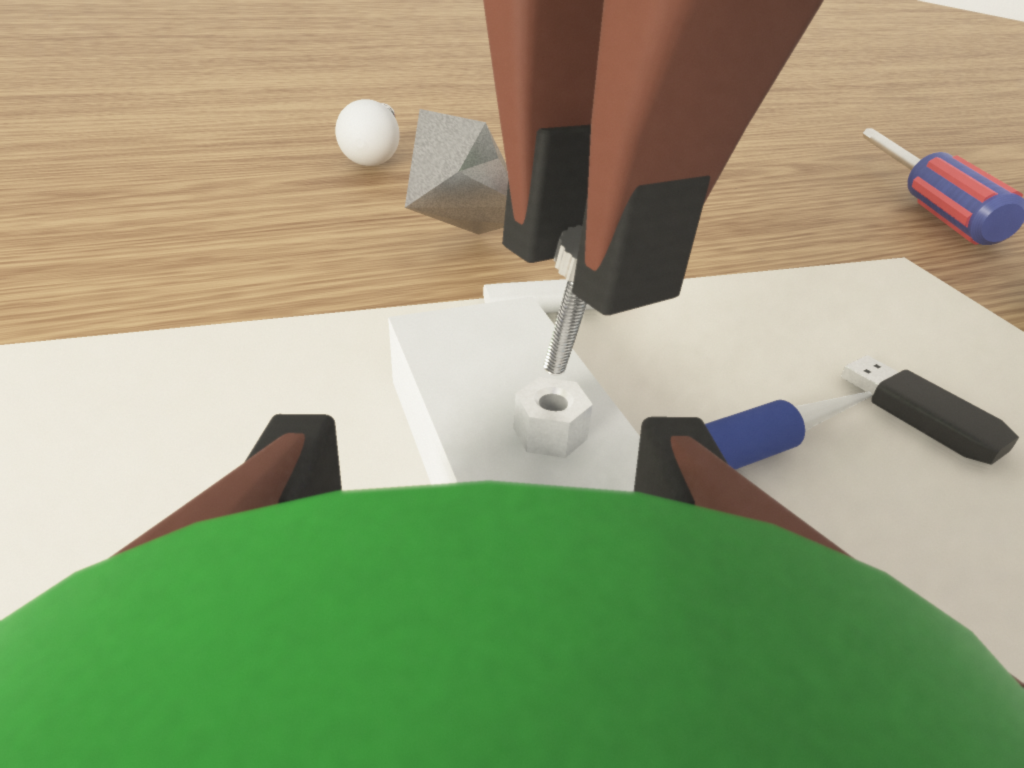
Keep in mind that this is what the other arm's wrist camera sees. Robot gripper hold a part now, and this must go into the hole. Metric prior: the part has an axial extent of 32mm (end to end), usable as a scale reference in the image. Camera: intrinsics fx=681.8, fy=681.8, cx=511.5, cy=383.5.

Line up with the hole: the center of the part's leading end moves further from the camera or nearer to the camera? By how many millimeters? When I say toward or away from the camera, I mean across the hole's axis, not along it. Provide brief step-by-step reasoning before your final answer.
Bottom at [554, 367], hole at [553, 398]
Gap along the axis ≈ 7.1 mm
Pushed straight in, it lands at [551, 394]
Its miss has a component of 4.3 px further from the camera
Scale that way ≈ 2.77 px/mm
Offset = 4.3 / 2.77 = 1.6 mm
So: 1.6 mm nearer
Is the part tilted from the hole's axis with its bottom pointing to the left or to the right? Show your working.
Bottom at [554, 367]
10 mm back along its center line: [564, 334]
If it were straight, that would be at [558, 328]
The difference has a component of 7.0 px to the right
At about 4.92 px/mm, that's 7.0 / 4.92 = 1.4 mm
Its upper end leans asin(1.4 / 10) = 8° that way, so its bottom points to the left
So: left
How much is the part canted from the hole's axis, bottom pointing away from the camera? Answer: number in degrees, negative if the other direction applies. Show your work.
If it were straight, the part would be seen about 55° from end-on
It's seen about 46° from end-on
Its upper end leans 55 - 46 = 9° nearer to the camera, so its bottom points further from the camera
So: 9
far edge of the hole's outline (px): [554, 389]
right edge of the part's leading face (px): [565, 370]
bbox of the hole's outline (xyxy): [539, 389, 568, 408]
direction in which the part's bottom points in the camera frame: [-0.17, 0.67, 0.72]
